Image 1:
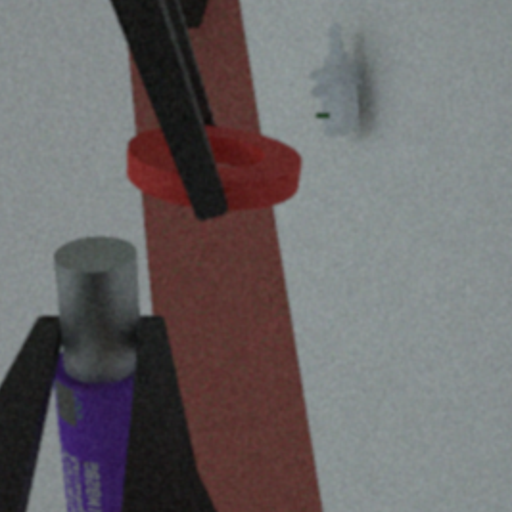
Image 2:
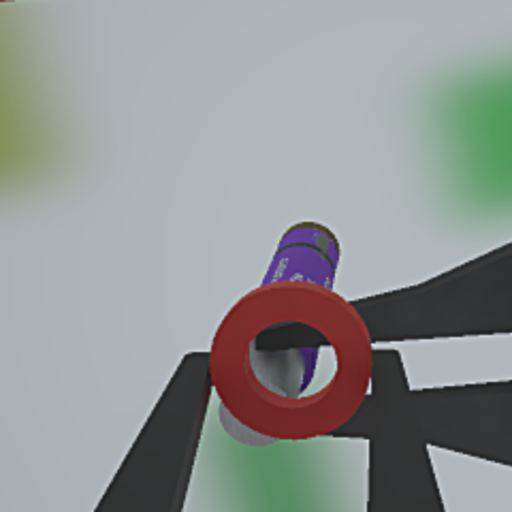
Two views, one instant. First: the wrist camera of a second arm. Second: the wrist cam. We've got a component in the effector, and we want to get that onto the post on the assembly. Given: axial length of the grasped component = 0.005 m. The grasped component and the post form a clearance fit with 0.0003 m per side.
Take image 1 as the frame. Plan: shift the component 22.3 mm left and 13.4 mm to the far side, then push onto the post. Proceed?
Not yet. Tilt the component's tail end 5° left, pivoting on its leading end. Then make that move, and push it straight on.
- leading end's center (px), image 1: [212, 178]
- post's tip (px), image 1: [95, 253]
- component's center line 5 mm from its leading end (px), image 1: [214, 151]
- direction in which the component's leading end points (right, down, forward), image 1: [-0.08, 0.91, 0.41]
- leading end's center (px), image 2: [294, 355]
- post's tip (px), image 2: [256, 413]
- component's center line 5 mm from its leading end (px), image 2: [291, 364]
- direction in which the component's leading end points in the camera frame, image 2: [-0.02, -0.23, 0.97]
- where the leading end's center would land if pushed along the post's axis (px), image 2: [305, 316]
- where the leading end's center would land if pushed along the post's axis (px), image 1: [212, 280]
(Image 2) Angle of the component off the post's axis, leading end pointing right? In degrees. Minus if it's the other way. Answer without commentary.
2
